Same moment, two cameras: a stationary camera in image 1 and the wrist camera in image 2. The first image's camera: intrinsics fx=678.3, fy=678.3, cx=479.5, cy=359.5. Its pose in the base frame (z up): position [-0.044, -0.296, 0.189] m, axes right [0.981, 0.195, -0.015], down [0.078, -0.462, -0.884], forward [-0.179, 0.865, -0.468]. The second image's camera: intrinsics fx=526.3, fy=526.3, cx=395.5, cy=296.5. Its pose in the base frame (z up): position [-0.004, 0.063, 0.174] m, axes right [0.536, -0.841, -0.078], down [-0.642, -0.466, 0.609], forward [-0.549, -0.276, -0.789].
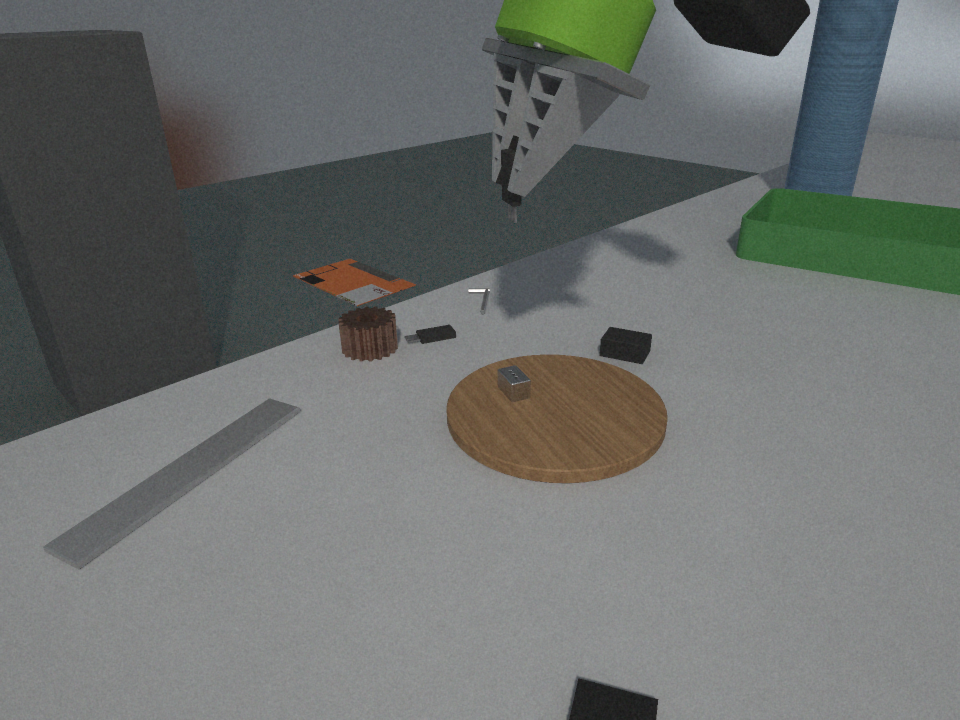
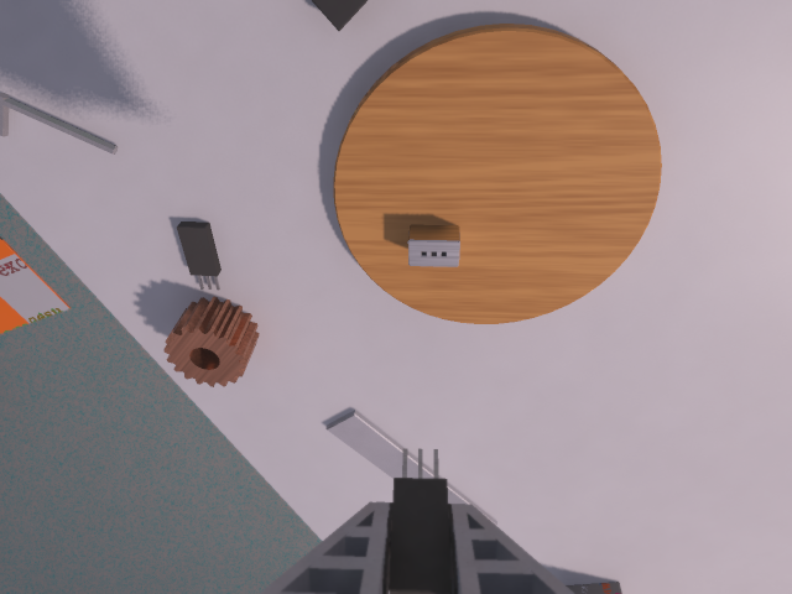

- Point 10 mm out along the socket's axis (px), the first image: (514, 357)
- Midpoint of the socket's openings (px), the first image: (514, 374)
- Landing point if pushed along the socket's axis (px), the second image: (430, 256)
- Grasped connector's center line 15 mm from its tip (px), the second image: (420, 512)
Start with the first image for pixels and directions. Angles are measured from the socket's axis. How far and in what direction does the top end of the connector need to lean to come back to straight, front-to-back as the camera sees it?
3° away from the camera
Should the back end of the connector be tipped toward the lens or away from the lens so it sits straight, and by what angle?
Away from the lens, 3°
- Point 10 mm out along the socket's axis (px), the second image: (433, 270)
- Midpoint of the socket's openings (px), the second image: (433, 254)
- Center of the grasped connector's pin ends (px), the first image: (512, 220)
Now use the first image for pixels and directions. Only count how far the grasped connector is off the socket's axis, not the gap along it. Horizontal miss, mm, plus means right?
-2 mm
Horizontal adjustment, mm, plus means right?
2 mm
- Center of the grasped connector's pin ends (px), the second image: (420, 450)
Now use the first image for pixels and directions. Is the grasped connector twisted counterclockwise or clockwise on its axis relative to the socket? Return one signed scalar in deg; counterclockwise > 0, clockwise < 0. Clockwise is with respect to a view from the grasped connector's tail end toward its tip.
0
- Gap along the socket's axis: 81 mm
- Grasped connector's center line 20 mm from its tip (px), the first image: (511, 177)
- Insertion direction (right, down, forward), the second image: [0.08, -0.61, 0.79]
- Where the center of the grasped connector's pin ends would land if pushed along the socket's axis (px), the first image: (510, 373)
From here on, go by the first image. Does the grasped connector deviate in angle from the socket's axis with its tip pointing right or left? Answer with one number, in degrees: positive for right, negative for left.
1
